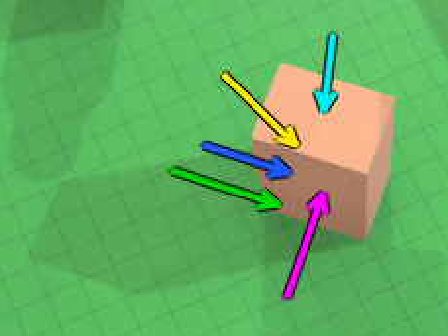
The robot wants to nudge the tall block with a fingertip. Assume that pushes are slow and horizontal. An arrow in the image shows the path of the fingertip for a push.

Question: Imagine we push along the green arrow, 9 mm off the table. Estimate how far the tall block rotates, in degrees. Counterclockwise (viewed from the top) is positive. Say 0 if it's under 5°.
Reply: 17
